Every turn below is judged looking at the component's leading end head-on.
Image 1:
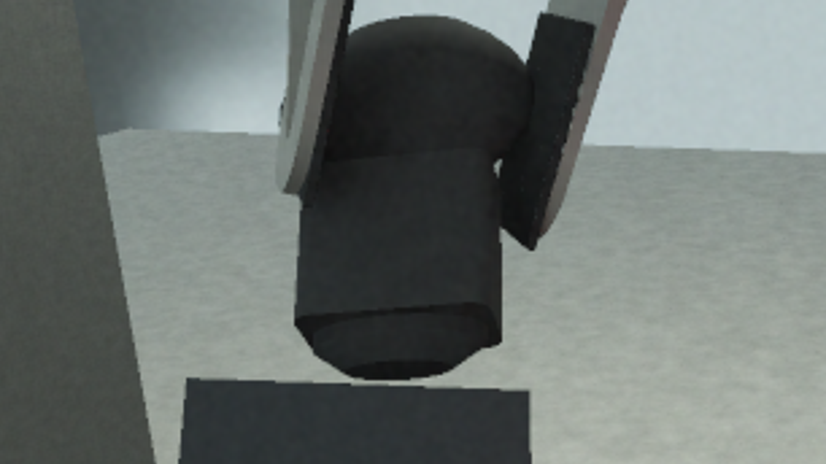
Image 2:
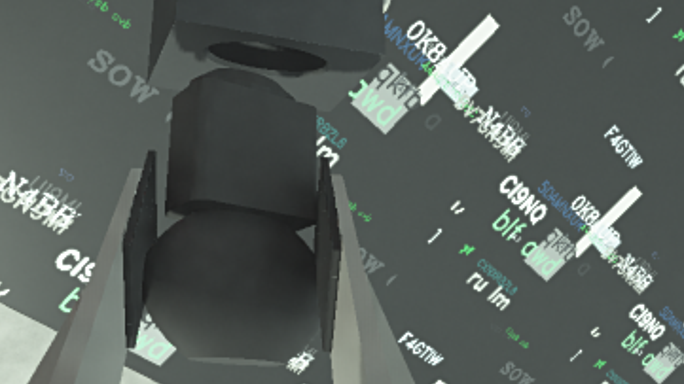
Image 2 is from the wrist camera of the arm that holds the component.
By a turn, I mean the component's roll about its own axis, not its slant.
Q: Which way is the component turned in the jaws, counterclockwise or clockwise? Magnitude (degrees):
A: counterclockwise, 30°
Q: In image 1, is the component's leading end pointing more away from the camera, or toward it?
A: toward
